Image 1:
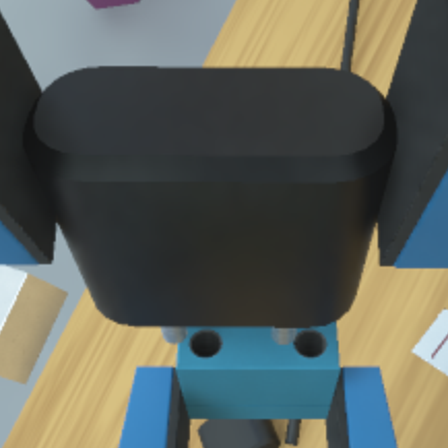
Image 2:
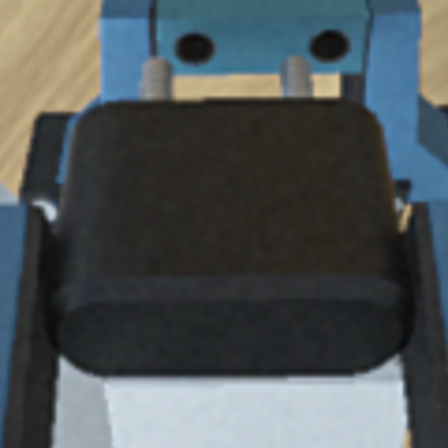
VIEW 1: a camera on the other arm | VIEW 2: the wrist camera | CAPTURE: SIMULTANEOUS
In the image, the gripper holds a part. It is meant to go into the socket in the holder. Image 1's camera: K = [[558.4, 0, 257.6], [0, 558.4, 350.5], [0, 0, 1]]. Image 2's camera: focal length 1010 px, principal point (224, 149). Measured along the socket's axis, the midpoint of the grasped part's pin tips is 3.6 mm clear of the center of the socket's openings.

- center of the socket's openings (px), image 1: (258, 343)
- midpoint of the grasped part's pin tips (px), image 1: (229, 335)
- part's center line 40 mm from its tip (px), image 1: (213, 155)
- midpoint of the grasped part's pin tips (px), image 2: (226, 66)
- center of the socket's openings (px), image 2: (262, 48)
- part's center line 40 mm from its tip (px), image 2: (229, 294)
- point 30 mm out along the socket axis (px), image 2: (270, 202)
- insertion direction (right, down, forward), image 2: [0.00, -0.68, 0.73]
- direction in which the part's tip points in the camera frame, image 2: [0.00, -0.68, 0.73]
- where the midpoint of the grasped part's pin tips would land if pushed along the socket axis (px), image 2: (226, 50)
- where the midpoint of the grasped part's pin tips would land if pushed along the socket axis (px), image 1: (230, 345)
